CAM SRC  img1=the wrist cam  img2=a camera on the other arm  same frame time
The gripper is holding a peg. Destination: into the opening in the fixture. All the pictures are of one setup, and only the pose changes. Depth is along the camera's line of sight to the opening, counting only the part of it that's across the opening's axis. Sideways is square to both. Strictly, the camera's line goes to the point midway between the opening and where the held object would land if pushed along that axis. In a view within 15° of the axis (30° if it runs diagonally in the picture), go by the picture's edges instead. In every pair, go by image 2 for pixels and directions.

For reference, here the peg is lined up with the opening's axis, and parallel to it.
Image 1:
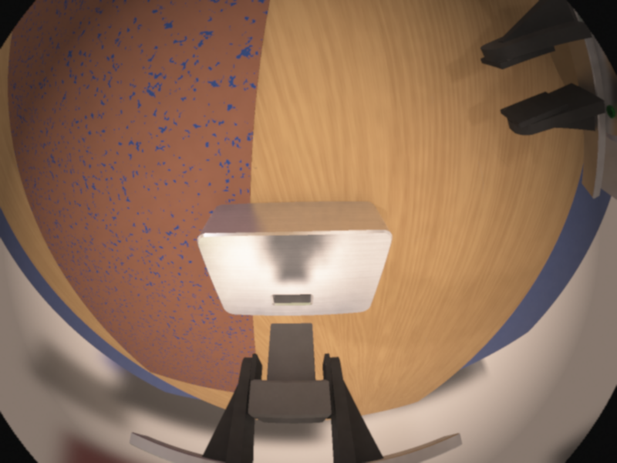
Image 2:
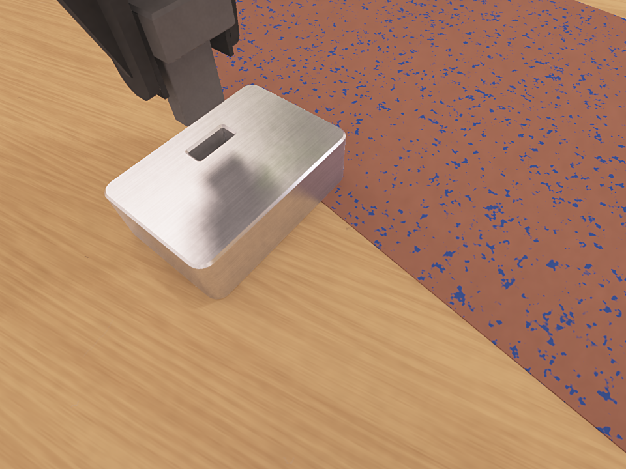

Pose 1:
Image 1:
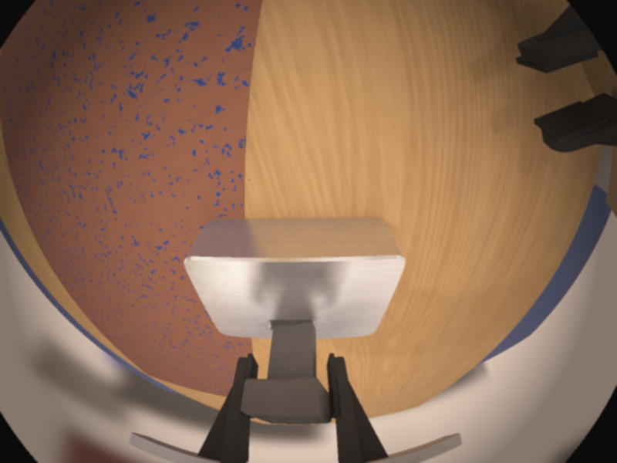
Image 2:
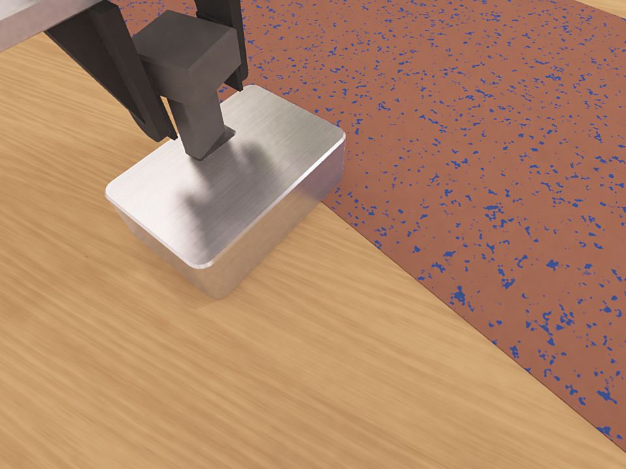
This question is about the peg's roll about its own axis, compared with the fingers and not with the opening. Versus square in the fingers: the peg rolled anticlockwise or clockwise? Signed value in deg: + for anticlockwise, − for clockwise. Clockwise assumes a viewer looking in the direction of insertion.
15
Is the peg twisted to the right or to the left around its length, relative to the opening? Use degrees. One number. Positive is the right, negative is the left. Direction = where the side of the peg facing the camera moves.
15
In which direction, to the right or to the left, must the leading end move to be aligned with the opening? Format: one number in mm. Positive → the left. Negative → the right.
-1.9
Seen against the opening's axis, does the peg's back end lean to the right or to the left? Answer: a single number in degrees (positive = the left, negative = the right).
-2
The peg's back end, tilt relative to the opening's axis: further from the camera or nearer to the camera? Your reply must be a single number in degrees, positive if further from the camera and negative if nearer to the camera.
-1
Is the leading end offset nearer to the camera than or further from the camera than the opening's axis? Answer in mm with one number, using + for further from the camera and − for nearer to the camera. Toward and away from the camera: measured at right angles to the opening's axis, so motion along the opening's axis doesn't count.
0.0
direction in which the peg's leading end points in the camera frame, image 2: [-0.03, 0.54, 0.84]
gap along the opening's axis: 0.4 mm

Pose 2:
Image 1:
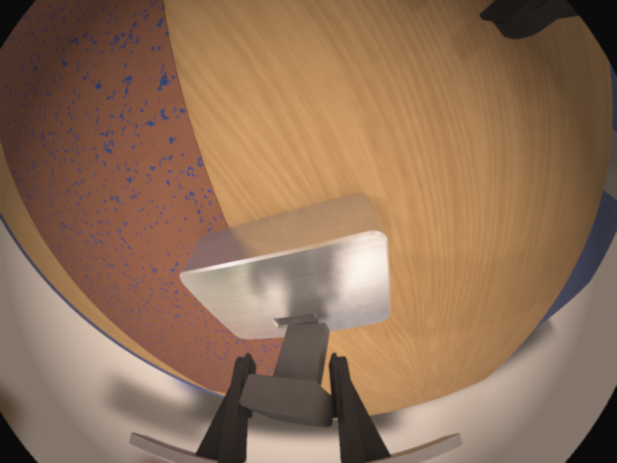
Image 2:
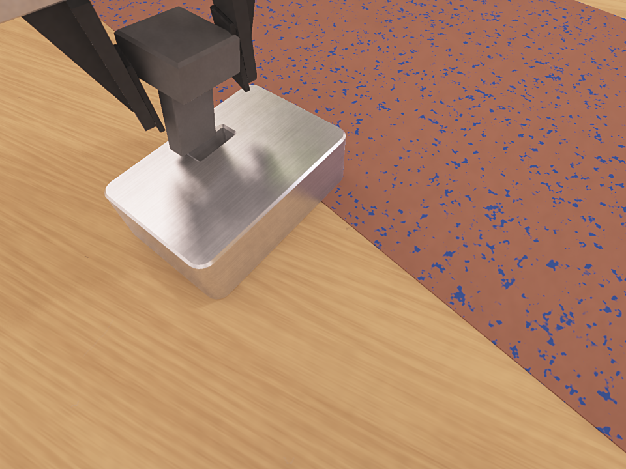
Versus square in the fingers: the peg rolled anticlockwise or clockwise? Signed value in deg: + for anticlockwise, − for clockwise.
22
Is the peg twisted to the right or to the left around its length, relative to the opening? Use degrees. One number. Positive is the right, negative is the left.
4
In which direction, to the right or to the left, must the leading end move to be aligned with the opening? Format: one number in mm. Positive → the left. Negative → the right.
-6.7
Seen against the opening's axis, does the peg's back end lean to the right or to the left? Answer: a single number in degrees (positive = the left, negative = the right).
-10
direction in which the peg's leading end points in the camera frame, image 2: [-0.14, 0.59, 0.80]
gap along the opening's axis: 1.6 mm

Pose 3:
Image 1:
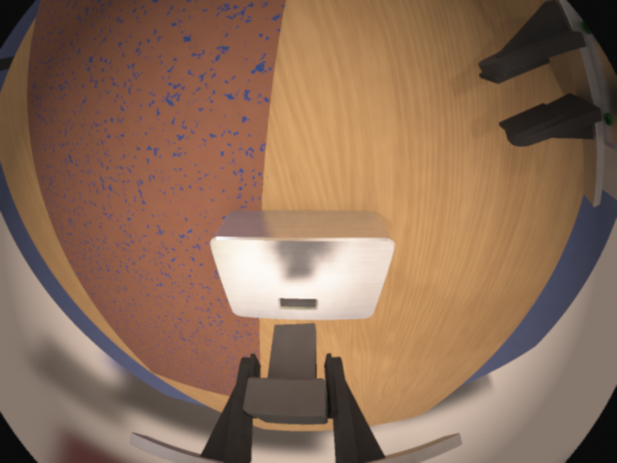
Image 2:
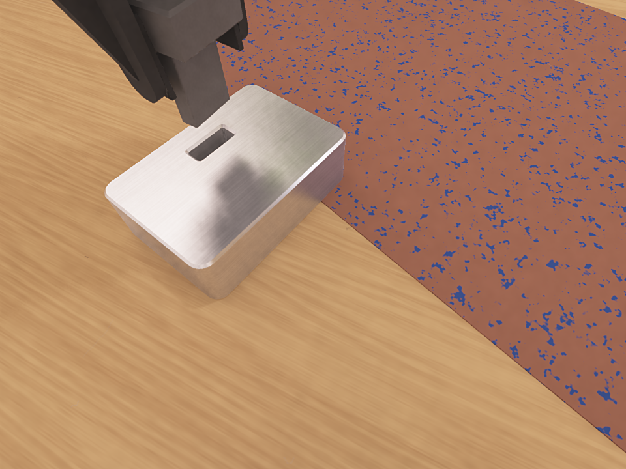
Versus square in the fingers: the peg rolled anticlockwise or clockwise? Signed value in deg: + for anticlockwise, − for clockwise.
7
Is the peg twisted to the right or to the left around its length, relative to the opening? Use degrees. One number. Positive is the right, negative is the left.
7
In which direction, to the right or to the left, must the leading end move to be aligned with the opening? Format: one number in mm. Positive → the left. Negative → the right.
2.1
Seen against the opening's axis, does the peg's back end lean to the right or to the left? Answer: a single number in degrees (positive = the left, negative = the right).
0
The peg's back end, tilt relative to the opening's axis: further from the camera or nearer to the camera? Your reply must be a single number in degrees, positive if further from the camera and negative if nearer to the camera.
0
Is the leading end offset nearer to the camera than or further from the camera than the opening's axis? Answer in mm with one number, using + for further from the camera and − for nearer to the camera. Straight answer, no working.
-2.9
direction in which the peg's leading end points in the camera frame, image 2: [0.02, 0.55, 0.84]
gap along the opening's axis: 17.0 mm

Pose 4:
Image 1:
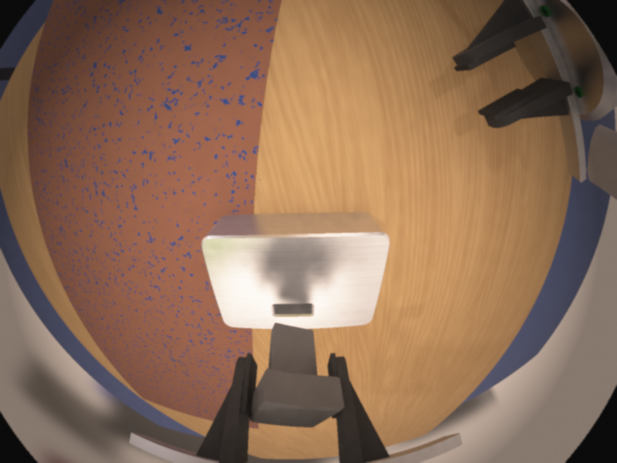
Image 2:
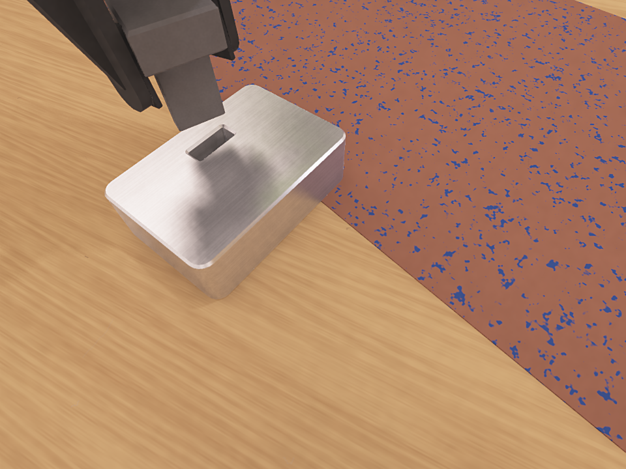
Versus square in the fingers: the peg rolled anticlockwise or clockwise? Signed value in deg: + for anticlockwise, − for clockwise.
-20
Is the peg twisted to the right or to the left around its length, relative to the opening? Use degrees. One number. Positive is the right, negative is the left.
-20
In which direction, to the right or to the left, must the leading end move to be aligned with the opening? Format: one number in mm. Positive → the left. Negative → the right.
-1.2
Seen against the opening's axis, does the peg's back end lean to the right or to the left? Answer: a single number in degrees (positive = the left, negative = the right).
1
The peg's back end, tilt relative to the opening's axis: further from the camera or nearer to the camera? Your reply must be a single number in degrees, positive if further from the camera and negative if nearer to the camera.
0
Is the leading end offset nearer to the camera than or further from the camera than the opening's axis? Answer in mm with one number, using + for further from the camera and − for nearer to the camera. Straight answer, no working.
2.5
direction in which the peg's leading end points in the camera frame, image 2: [0.03, 0.54, 0.84]
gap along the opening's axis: 10.6 mm
